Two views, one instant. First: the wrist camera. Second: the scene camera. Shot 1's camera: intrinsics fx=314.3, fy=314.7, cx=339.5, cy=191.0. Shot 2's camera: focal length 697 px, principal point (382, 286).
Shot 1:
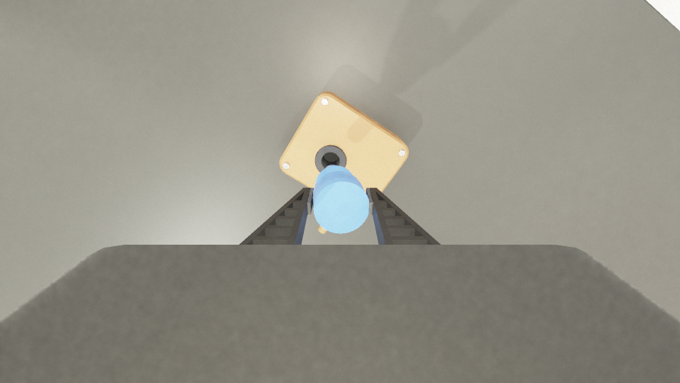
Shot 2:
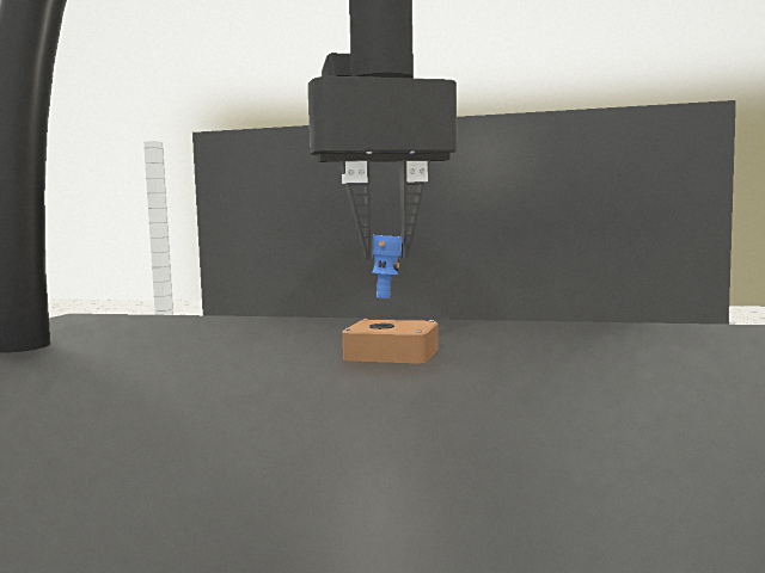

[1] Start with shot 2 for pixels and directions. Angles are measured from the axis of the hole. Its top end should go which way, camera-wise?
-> Toward the camera.
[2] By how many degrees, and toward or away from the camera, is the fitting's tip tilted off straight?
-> 2 degrees, toward the camera.
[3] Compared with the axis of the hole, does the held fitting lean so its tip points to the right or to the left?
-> Left
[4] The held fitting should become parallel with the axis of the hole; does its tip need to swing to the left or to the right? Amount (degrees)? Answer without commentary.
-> 6° right
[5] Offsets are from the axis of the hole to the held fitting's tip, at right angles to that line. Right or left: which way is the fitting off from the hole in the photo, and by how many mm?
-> Right, 1.7 mm
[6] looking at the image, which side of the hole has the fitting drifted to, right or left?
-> right
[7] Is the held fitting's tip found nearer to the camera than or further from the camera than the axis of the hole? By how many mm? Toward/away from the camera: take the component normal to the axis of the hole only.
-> 0.5 mm nearer
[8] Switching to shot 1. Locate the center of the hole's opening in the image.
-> (330, 161)
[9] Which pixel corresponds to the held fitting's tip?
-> (332, 173)
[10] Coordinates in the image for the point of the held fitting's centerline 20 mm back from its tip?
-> (335, 185)
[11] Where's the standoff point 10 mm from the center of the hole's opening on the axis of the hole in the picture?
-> (330, 165)
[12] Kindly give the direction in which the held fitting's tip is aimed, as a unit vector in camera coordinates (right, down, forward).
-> [-0.10, -0.35, 0.93]
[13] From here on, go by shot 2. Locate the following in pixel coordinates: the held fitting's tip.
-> (383, 297)
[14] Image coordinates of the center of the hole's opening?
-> (381, 325)
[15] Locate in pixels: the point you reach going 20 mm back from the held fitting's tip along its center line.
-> (384, 272)
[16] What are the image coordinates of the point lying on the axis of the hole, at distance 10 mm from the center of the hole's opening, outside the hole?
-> (381, 312)
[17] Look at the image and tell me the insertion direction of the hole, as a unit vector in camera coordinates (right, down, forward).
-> [0.03, 0.99, 0.12]
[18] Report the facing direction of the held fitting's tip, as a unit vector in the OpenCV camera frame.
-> [-0.07, 0.99, 0.08]
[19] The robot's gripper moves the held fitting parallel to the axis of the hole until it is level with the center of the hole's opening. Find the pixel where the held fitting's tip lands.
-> (383, 325)
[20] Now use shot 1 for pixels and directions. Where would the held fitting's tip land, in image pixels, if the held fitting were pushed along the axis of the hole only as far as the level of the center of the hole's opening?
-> (333, 162)
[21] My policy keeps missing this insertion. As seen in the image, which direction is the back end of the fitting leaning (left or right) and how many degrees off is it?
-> Right, 6 degrees
